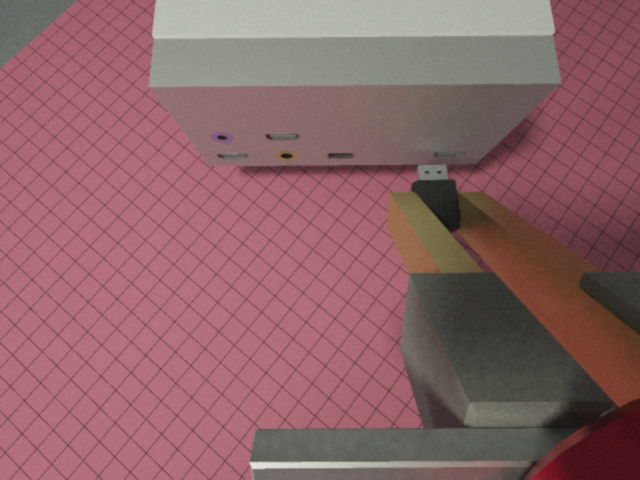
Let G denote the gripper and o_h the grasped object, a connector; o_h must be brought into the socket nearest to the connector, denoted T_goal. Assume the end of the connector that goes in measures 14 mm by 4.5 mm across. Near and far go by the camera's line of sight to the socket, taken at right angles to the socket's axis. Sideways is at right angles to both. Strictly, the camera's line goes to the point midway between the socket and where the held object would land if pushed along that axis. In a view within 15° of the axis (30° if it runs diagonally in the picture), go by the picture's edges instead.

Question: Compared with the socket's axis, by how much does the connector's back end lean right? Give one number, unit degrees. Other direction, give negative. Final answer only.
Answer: 2
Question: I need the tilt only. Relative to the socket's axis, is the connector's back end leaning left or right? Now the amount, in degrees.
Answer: 2 degrees right
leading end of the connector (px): (430, 166)
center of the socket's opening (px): (448, 154)
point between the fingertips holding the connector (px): (432, 208)
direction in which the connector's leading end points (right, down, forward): [-0.02, -0.96, 0.26]
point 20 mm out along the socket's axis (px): (452, 192)
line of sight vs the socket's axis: 66 degrees
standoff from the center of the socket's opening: 5.3 mm
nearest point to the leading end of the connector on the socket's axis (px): (449, 164)
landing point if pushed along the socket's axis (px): (430, 157)
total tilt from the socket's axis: 4 degrees
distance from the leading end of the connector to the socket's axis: 9.1 mm
